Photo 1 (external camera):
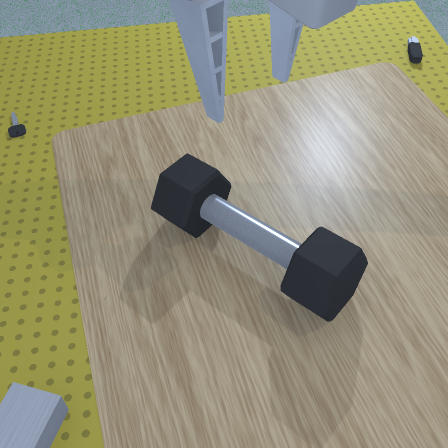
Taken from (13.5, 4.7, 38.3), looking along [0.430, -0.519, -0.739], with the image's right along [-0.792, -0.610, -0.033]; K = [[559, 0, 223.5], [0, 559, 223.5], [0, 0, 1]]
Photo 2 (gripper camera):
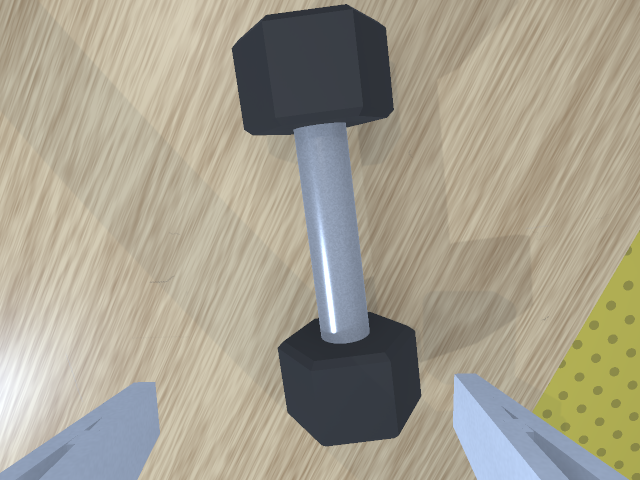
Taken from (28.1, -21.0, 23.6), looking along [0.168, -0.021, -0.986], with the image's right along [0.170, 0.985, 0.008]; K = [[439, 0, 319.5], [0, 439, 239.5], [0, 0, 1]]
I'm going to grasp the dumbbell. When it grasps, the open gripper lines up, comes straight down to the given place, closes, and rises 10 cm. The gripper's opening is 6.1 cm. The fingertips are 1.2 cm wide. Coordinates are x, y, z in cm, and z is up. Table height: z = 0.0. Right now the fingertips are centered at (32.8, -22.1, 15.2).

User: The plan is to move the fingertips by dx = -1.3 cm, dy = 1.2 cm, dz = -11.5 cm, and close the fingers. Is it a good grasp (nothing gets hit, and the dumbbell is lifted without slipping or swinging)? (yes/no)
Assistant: no

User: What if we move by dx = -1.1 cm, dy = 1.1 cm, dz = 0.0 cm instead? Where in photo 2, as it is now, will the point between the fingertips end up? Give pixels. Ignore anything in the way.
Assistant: (347, 345)
